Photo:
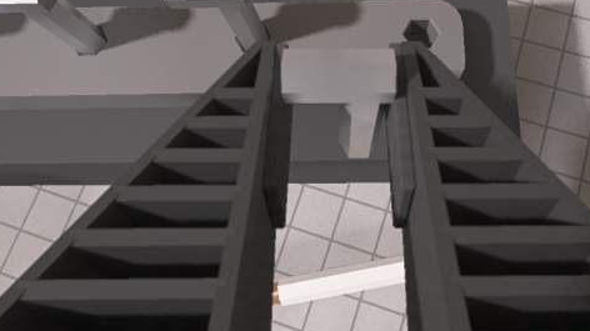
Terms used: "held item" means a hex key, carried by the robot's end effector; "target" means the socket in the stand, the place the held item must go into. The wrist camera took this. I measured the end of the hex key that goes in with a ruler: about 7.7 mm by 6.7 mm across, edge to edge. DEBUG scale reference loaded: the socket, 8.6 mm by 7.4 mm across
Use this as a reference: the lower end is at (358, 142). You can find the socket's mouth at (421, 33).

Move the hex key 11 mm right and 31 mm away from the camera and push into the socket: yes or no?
No. Tilt the hex key's rear end 3.1° left and 4.4° toward the camera, pivoting on its lower end. Then make that move, and guide it straight in.
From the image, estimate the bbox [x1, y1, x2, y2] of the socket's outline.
[404, 19, 438, 47]
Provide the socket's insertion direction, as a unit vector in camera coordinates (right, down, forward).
[0.05, 0.28, 0.96]
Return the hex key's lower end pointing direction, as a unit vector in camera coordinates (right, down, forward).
[-0.01, 0.35, 0.94]
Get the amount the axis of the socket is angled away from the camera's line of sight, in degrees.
25.0
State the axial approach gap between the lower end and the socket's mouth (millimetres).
13
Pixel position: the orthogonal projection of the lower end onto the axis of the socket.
(426, 7)
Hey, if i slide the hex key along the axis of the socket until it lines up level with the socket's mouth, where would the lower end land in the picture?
(359, 154)
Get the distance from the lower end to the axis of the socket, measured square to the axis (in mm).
33
